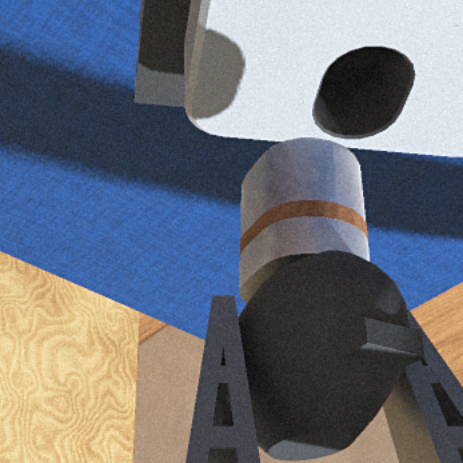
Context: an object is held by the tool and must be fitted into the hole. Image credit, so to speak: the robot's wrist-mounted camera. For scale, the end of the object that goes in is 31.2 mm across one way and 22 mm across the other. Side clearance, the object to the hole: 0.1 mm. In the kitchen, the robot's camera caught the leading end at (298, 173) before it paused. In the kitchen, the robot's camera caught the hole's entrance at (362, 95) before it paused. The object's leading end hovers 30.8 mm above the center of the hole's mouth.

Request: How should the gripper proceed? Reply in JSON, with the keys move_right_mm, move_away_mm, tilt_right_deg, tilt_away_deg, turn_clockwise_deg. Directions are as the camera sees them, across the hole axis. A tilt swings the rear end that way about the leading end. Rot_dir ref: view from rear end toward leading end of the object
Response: {"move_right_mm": 19.1, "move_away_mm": 9.2, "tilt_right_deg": 7, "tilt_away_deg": -8, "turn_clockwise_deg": -13}
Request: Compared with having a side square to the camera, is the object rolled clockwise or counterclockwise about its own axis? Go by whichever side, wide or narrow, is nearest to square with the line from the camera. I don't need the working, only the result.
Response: clockwise
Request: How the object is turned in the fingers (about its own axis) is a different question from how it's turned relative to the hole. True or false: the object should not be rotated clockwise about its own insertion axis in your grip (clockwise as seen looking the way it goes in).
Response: True
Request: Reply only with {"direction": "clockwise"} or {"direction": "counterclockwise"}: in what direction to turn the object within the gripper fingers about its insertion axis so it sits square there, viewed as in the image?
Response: {"direction": "counterclockwise"}
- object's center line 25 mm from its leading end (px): (302, 277)
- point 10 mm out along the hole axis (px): (370, 121)
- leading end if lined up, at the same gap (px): (389, 184)
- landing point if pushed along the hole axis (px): (283, 85)
